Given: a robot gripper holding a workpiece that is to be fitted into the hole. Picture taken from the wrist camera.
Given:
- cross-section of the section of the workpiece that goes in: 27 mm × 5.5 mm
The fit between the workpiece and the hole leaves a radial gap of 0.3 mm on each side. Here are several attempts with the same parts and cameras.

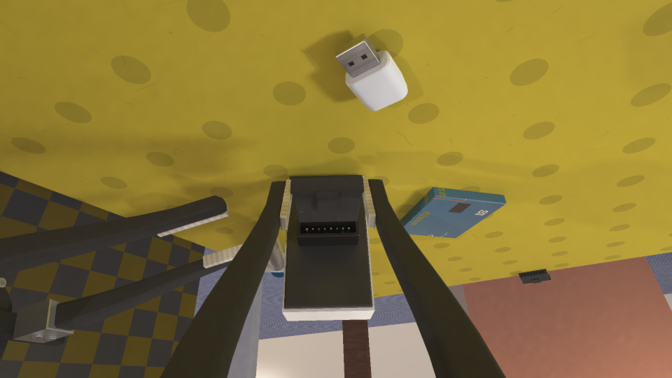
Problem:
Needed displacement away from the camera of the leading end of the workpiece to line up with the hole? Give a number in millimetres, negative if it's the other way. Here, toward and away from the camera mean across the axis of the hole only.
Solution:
0.0

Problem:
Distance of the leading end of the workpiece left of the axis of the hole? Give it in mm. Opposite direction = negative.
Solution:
0.0

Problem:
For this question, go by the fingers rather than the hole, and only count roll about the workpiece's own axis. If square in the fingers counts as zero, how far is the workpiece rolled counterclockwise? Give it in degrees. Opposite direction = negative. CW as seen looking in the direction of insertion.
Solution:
0

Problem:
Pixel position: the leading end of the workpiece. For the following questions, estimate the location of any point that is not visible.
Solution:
(327, 216)

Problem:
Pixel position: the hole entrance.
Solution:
(327, 227)

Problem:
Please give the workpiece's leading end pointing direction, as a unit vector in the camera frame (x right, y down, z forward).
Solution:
[0.01, 0.50, 0.87]

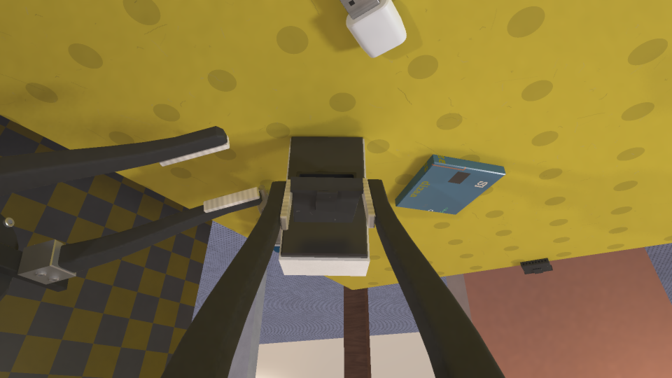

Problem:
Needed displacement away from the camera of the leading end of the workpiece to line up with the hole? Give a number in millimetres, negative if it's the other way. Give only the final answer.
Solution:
23.0

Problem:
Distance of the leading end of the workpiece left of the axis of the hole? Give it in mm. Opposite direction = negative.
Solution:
2.1

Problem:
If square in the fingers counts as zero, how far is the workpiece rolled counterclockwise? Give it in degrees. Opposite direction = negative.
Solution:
0

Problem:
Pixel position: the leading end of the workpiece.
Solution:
(323, 217)

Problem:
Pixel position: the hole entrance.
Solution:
(326, 179)

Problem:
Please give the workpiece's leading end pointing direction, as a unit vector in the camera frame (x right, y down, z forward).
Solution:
[-0.06, 0.51, 0.86]

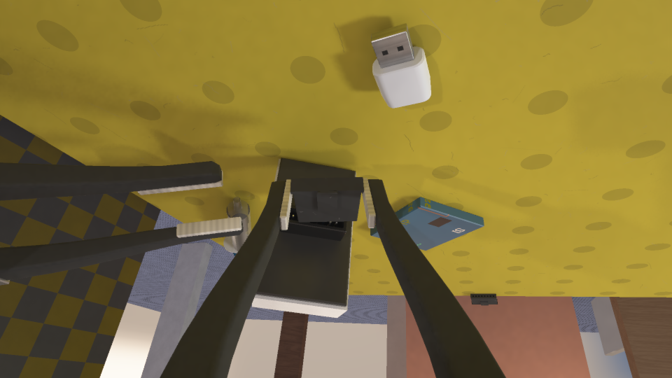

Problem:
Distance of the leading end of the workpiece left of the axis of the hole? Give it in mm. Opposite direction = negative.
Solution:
-5.0

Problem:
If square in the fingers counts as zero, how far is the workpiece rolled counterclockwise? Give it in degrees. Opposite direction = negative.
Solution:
0

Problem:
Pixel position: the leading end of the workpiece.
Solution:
(327, 216)

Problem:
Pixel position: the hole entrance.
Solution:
(315, 217)

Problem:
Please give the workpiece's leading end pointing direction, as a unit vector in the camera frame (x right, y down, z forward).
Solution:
[0.01, 0.50, 0.87]

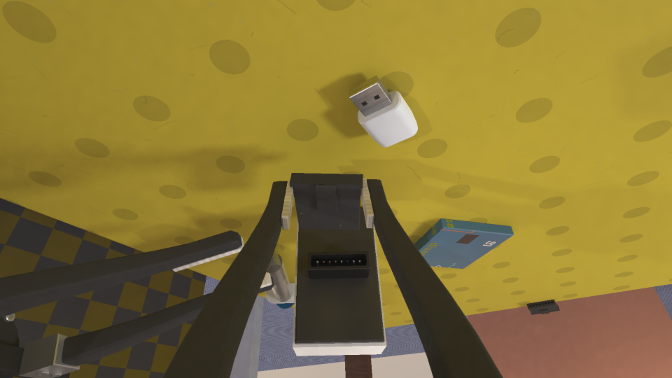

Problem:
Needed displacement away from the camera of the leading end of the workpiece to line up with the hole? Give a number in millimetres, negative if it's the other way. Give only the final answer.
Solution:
-7.0

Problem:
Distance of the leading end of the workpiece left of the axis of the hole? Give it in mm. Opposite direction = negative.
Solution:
4.6

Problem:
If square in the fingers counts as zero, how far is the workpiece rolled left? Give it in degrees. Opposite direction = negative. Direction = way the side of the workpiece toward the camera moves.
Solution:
5

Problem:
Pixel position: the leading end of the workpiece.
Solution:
(329, 224)

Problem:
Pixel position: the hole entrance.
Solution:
(338, 260)

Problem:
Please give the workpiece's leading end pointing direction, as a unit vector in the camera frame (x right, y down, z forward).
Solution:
[0.04, 0.69, 0.72]

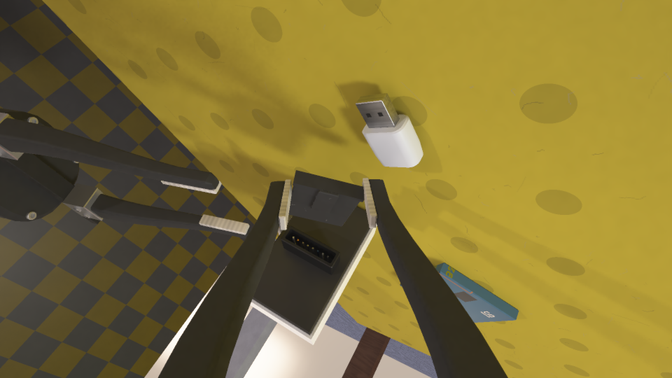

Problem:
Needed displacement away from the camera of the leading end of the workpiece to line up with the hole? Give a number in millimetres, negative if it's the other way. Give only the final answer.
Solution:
-5.3

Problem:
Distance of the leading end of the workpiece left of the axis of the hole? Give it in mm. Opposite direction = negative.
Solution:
-3.9

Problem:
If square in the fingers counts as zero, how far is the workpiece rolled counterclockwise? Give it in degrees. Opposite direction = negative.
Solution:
-9

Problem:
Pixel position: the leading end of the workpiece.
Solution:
(314, 215)

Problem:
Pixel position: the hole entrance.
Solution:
(310, 245)

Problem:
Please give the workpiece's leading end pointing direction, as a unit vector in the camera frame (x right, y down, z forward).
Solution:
[-0.24, 0.47, 0.85]

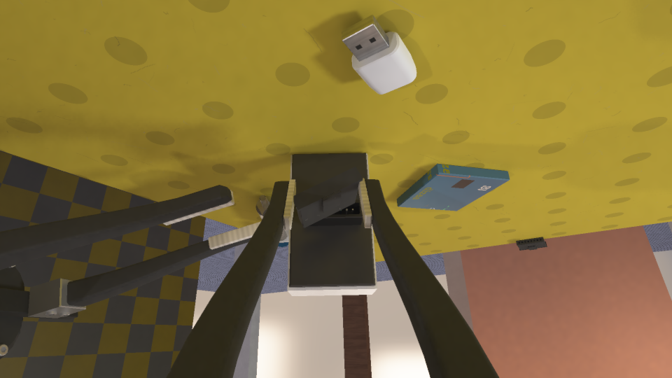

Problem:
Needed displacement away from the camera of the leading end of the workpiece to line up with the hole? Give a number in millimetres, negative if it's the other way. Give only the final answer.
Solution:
3.9

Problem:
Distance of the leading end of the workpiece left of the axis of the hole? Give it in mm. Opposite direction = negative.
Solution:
2.2

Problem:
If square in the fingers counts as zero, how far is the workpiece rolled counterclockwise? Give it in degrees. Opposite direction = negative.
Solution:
26

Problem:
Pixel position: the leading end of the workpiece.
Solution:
(327, 210)

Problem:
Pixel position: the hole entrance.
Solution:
(331, 208)

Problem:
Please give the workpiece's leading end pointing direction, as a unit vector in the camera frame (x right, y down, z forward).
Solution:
[0.00, 0.36, 0.93]

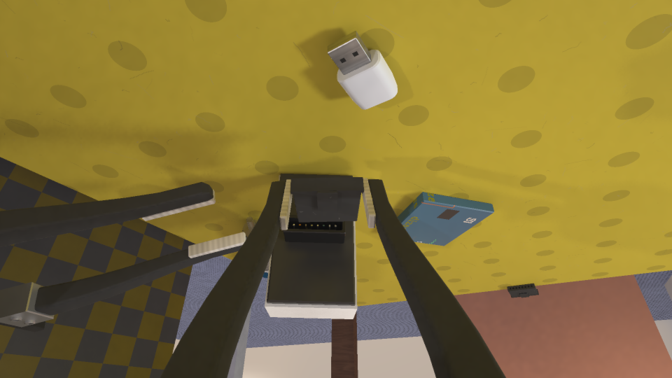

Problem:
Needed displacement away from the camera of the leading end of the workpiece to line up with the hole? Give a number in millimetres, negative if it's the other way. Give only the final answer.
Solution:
2.4

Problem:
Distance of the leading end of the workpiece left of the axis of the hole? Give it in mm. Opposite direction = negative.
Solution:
-6.1

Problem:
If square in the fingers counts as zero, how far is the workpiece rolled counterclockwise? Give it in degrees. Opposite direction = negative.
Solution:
0

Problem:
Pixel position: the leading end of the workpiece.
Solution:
(327, 216)

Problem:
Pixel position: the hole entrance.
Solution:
(314, 223)

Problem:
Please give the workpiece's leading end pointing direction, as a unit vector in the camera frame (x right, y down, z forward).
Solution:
[0.01, 0.50, 0.87]

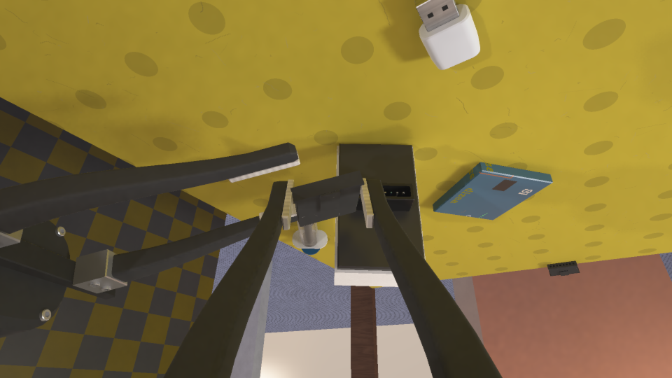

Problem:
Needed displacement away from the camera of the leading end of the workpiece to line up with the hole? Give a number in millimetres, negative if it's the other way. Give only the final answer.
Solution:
18.6

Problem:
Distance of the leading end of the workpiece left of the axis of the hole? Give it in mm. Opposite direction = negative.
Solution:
25.2

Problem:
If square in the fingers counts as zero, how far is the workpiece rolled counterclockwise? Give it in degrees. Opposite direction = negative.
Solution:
16

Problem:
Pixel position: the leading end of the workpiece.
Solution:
(326, 214)

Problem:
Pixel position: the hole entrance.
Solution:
(382, 190)

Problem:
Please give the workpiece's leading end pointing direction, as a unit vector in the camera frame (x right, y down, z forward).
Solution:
[-0.02, 0.45, 0.90]
